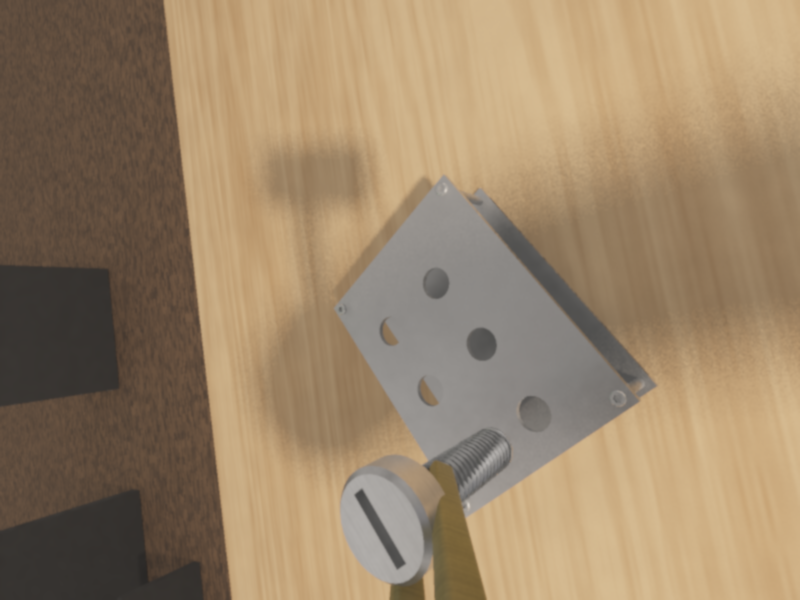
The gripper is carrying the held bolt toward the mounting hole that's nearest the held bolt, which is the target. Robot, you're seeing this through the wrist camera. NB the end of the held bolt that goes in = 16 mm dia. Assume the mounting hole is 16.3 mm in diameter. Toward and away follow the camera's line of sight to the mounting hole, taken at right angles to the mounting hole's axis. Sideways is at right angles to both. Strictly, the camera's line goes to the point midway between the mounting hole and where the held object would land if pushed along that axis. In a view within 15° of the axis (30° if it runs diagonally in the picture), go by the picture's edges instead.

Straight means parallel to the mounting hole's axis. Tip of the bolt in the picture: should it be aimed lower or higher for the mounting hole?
lower
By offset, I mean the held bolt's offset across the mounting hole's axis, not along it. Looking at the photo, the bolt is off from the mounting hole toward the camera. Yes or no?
Yes
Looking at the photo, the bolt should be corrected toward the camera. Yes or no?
No
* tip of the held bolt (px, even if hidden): (493, 448)
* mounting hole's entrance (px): (533, 413)
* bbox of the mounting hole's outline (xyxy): [516, 395, 551, 432]
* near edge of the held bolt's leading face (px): (508, 439)
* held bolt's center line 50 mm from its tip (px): (416, 502)
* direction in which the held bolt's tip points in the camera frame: [0.60, -0.05, 0.80]
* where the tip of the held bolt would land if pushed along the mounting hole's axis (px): (541, 420)
